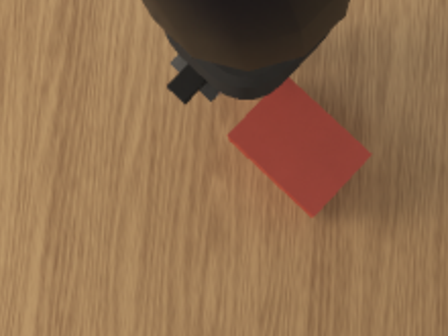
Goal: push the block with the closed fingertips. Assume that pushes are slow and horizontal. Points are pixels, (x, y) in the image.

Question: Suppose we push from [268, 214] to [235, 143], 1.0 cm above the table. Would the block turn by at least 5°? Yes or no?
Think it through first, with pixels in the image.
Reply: In the image, it goes mostly up.
The center of mass is at [298, 147].
The push's line passes left of the center of mass.
Pushing up, left of the center of mass, turns it clockwise.
Answer: Yes
